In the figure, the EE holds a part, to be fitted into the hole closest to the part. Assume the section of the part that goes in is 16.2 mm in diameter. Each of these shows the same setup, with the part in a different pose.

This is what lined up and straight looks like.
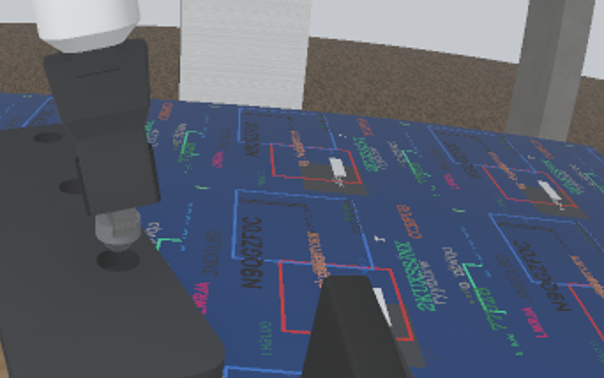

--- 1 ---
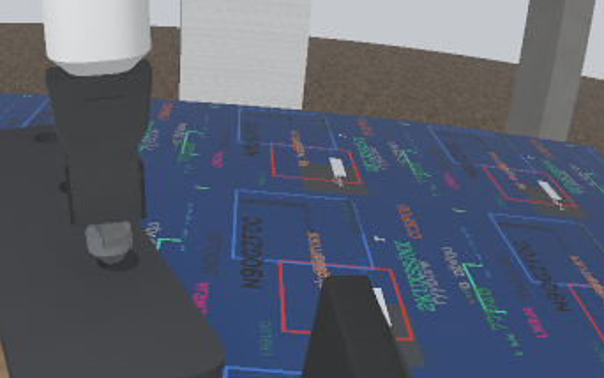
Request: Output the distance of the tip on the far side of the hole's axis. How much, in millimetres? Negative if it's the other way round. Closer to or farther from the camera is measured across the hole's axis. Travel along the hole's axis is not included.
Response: -3.0
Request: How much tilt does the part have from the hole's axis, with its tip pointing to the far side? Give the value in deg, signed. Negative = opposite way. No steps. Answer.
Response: -2
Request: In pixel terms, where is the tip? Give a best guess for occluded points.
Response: (112, 259)
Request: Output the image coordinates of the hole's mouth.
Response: (118, 259)
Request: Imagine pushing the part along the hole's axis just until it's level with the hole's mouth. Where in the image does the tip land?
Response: (112, 264)

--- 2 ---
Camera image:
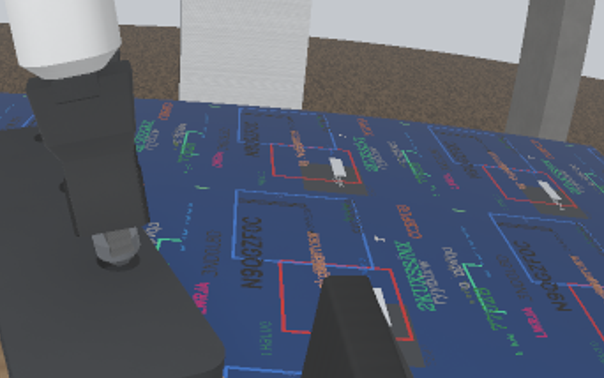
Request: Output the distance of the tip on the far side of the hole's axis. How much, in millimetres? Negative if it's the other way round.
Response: -1.5
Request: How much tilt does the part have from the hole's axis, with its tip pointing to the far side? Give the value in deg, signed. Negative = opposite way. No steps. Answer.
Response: 7
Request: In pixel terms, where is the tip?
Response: (121, 259)
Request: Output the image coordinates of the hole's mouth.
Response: (118, 259)
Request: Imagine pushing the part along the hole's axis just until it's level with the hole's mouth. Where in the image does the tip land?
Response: (121, 261)

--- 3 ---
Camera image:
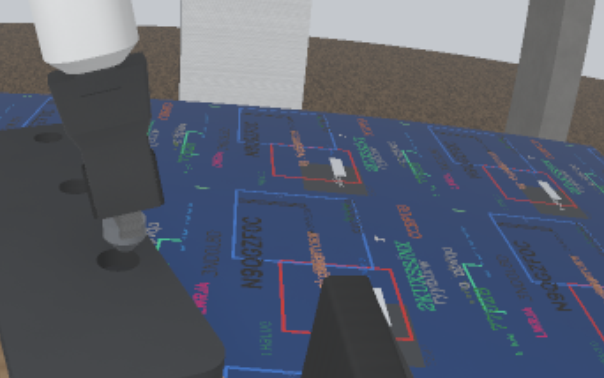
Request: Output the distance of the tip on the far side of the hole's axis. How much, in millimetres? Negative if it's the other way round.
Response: 8.8
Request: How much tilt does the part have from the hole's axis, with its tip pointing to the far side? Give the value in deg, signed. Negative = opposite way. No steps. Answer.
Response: 1
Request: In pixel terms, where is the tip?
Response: (125, 247)
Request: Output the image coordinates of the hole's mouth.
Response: (118, 259)
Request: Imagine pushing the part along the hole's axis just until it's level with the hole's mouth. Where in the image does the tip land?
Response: (125, 247)

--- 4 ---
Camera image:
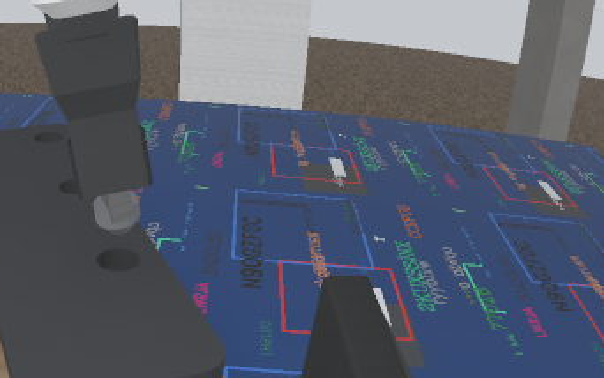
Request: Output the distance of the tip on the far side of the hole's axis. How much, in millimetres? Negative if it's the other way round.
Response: 4.9
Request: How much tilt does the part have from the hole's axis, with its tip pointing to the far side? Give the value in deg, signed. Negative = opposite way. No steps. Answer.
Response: 4
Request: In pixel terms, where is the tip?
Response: (120, 229)
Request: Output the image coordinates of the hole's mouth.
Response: (118, 259)
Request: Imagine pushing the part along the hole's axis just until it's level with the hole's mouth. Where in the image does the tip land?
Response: (120, 252)

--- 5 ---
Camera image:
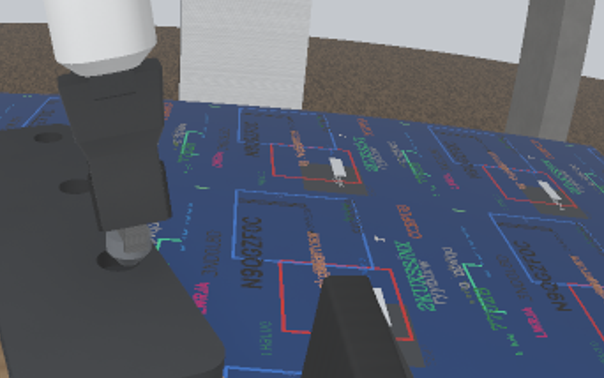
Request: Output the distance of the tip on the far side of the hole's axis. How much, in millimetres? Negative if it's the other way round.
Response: -1.4
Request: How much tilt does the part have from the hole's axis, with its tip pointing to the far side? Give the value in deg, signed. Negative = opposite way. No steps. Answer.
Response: 0
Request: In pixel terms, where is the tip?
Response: (128, 261)
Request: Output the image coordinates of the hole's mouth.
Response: (118, 259)
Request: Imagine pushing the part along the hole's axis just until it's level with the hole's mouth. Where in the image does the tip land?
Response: (128, 261)

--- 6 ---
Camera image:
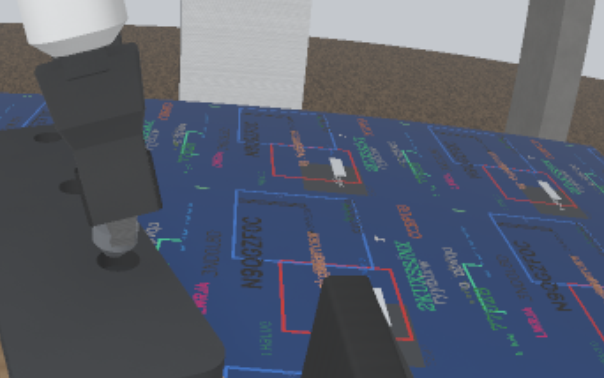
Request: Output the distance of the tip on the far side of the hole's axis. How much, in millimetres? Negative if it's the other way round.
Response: 0.0
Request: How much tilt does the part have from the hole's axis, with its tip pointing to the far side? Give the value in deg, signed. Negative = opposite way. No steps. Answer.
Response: 5
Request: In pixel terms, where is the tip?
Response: (113, 252)
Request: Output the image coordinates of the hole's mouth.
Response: (118, 259)
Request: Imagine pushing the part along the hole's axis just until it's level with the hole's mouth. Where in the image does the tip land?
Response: (113, 259)

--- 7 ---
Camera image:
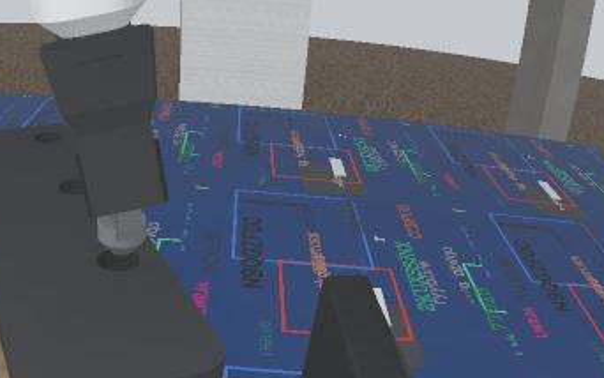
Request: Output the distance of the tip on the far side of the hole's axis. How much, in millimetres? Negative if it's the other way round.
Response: -13.4
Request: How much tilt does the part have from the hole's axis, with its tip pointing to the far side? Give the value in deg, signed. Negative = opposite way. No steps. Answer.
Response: 0
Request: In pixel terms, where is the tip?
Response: (121, 250)
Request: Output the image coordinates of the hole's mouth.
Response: (118, 259)
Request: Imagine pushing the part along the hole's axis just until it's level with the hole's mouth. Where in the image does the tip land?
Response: (121, 279)
